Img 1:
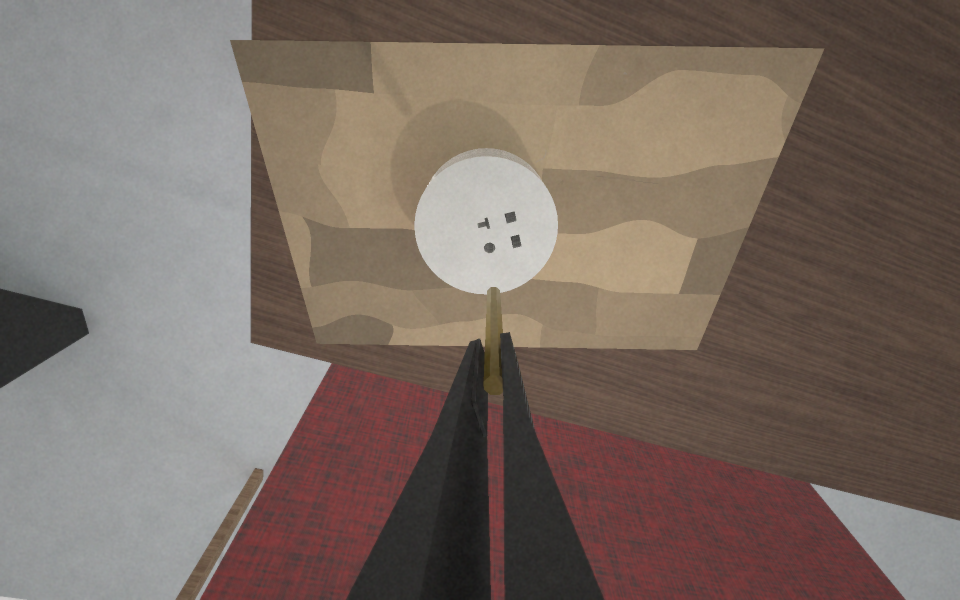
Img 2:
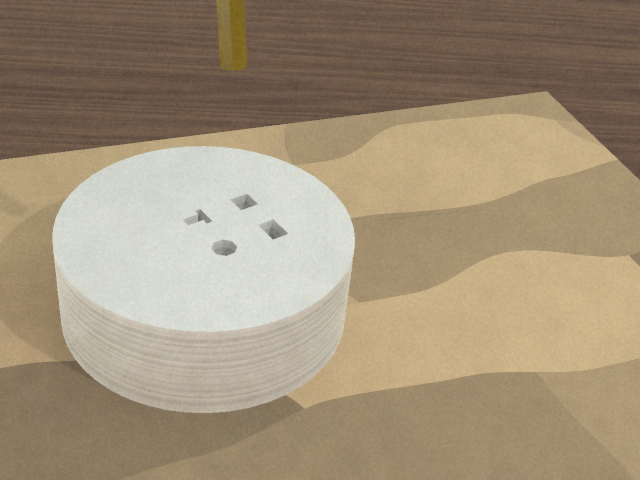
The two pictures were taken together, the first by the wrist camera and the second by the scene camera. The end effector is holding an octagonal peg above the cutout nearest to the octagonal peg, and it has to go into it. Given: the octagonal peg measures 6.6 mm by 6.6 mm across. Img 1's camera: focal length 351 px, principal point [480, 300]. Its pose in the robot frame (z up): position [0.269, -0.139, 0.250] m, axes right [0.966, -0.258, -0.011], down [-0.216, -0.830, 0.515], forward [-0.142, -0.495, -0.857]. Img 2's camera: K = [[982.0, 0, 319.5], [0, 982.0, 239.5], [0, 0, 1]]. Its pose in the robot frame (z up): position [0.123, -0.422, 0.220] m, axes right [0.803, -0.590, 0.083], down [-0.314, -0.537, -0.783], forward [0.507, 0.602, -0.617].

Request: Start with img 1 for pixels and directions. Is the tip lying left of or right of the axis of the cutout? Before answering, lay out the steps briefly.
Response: Tip at [493, 293], cutout at [489, 247]
Gap along the axis ≈ 60.9 mm
Pushed straight in, it lands at [491, 247]
Its miss has a component of 2.0 px right
Scale that way ≈ 1.51 px/mm
Offset = 2.0 / 1.51 = 1.3 mm
Answer: right

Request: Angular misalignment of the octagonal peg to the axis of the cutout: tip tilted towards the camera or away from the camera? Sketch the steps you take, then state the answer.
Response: If it were straight, the octagonal peg would be seen about 30° from end-on
It's seen about 19° from end-on
Its back end leans 30 - 19 = 11° towards the camera, so its tip points away from the camera
Answer: away
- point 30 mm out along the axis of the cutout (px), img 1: [490, 267]
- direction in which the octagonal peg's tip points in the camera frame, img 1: [0.03, -0.34, 0.94]
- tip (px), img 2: [233, 66]
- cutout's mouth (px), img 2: [224, 247]
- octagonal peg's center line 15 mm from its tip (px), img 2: [230, 10]
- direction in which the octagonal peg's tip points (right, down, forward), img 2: [0.01, 0.88, 0.48]
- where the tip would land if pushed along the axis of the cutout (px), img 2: [227, 245]
